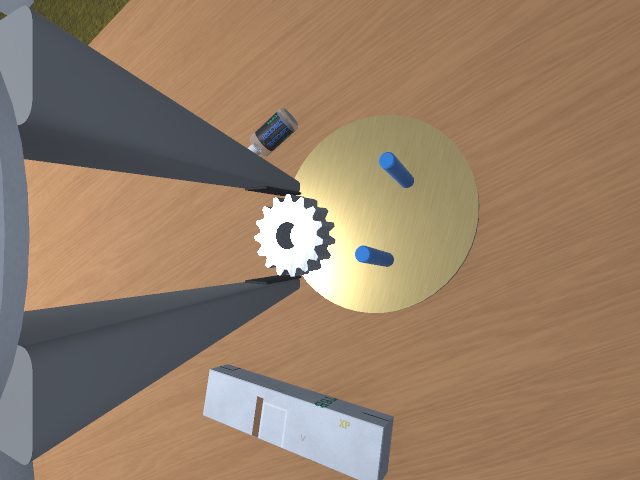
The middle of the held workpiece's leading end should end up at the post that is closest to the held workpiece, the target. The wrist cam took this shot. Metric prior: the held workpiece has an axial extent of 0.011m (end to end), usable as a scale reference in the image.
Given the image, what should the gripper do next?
Swing the held workpiece's tail end 8° toward the top of the picture, pivoting on its leading end. Move the held workpiece 1.8 mm toward the bottom of the picture. Then push it straight on.

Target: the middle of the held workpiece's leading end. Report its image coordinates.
[301, 235]

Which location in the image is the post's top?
[362, 253]

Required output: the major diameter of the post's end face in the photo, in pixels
14 px

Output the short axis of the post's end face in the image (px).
13 px

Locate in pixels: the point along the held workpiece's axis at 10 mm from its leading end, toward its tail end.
[288, 235]

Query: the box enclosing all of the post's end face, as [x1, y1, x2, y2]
[355, 246, 369, 261]

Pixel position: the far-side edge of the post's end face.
[356, 252]

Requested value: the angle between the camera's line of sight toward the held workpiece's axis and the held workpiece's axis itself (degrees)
32°

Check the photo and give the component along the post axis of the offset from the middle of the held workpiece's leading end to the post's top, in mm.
77.6 mm

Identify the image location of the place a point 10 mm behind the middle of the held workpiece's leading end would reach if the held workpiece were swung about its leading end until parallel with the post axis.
[289, 232]

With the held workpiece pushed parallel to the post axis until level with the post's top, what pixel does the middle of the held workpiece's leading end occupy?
[362, 251]
